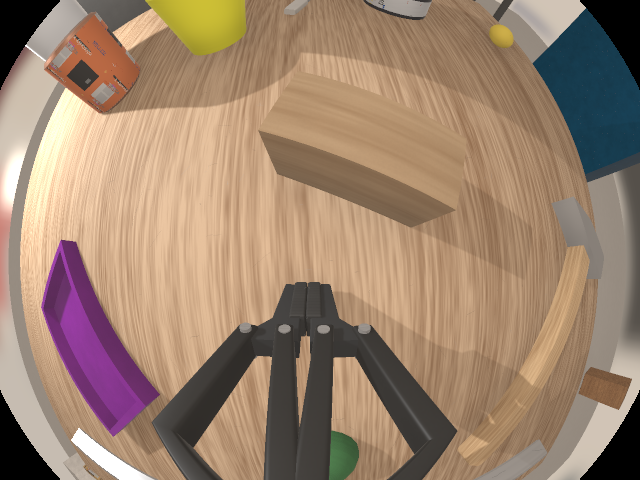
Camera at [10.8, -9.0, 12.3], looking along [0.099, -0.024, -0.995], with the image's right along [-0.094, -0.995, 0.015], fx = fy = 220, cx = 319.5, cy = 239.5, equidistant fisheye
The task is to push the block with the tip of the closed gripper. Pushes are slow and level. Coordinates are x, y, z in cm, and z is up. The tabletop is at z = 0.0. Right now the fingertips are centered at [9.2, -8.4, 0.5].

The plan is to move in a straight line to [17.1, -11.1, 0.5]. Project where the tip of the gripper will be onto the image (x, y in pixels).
[341, 152]

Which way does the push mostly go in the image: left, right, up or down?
up

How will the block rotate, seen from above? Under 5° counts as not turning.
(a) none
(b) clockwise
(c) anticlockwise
b
